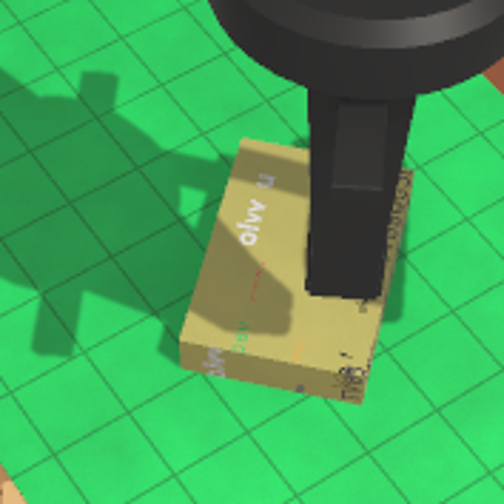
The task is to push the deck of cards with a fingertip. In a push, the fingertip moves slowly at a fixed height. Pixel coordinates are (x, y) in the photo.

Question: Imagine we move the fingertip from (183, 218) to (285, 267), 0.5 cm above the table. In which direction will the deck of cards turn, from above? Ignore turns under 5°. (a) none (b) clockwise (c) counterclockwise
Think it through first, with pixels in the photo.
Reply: In the photo, it goes mostly right.
The center of mass is at (300, 267). Projected to the push's height, it's at (299, 274).
The push's line passes through the center of mass.
Pushing right, through the center of mass, slides it with almost no turn.
Answer: a
